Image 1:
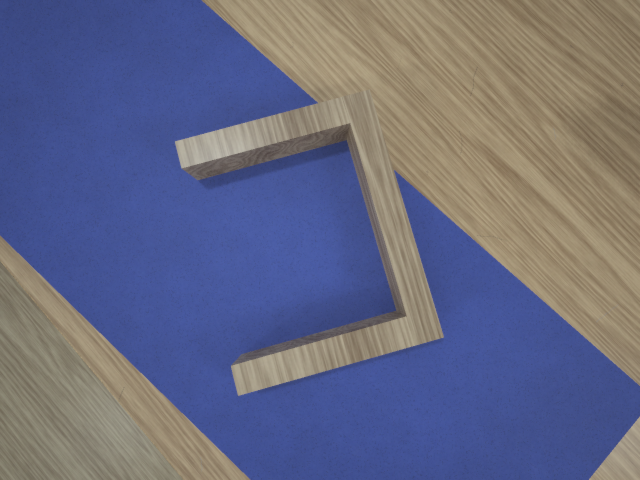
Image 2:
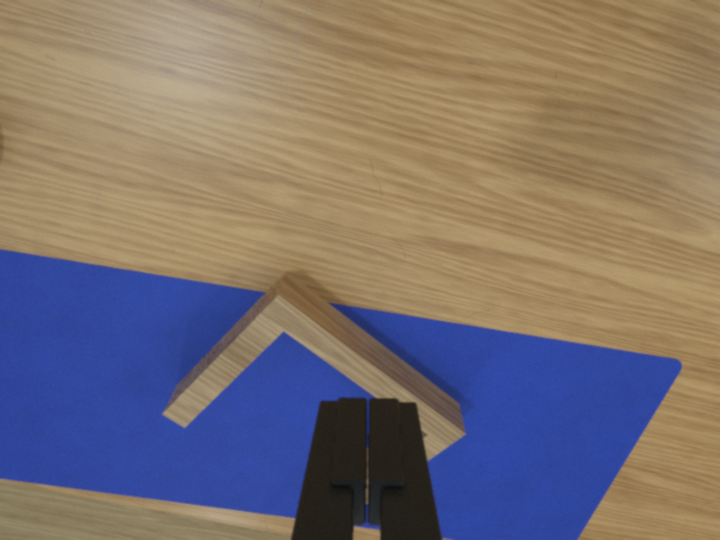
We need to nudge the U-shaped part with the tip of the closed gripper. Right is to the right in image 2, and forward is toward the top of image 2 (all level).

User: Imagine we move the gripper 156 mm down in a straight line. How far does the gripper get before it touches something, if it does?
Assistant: All the way
